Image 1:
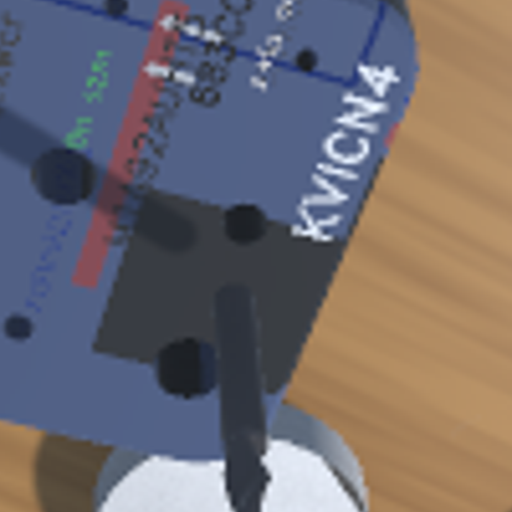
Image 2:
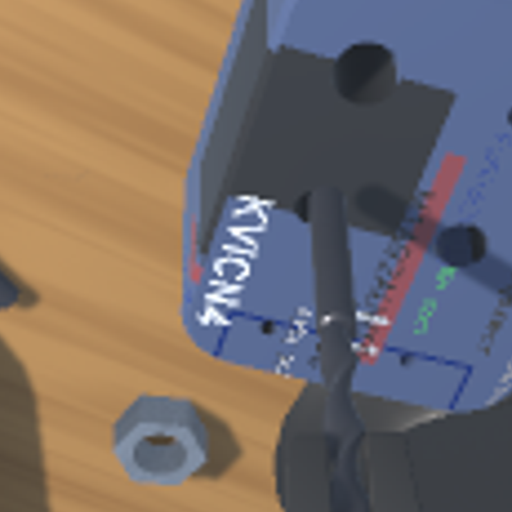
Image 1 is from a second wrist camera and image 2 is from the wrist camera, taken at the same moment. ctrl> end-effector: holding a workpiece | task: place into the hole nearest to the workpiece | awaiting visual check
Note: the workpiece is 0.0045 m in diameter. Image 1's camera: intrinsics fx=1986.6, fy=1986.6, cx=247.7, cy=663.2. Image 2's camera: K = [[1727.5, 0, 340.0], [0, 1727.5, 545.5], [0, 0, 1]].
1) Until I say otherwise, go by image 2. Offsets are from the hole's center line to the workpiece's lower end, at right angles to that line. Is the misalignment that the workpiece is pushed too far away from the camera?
No
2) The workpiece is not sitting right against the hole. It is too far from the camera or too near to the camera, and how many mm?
Too near to the camera, by 5.3 mm.
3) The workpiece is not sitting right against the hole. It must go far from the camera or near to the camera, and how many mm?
Far from the camera, by 5.3 mm.
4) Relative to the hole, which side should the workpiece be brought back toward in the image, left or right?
Left
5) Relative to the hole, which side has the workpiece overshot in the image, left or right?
Right
